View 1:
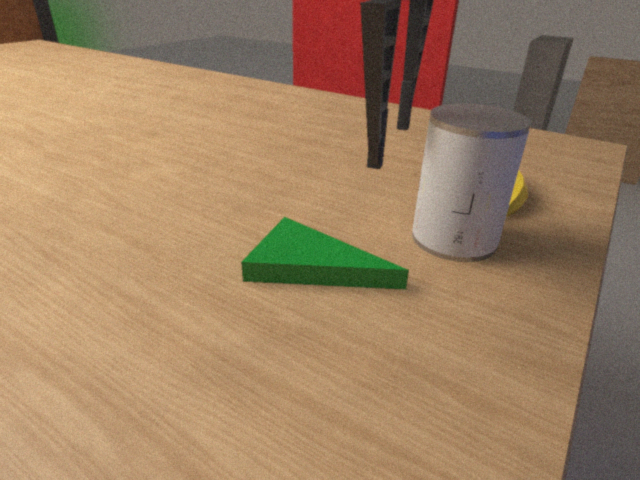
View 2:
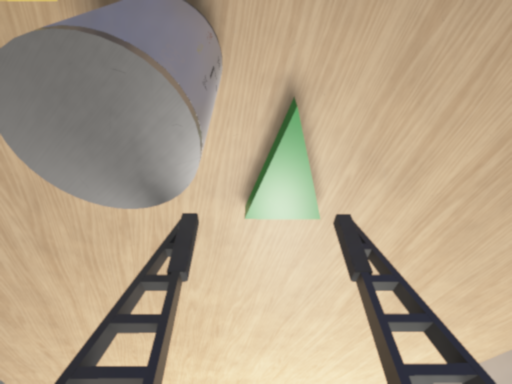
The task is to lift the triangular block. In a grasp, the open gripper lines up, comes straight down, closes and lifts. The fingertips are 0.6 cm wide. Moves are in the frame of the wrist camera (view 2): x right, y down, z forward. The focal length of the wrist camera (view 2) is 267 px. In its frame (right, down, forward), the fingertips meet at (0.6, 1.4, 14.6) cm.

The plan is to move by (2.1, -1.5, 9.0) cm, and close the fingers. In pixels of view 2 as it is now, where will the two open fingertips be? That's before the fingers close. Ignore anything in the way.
(245, 191) and (328, 192)

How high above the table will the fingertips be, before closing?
2.4 cm

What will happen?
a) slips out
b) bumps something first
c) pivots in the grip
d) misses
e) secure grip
d

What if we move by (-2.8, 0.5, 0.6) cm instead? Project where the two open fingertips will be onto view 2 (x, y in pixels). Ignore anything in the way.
(151, 225) and (282, 225)

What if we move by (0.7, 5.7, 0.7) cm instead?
(213, 316) and (341, 316)

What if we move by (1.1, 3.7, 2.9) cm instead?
(225, 270) and (338, 270)

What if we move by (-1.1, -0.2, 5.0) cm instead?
(197, 208) and (298, 209)

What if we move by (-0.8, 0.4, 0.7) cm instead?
(187, 223) and (316, 224)

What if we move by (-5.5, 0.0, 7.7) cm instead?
(151, 208) and (241, 209)

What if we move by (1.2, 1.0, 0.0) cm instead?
(220, 237) and (355, 237)
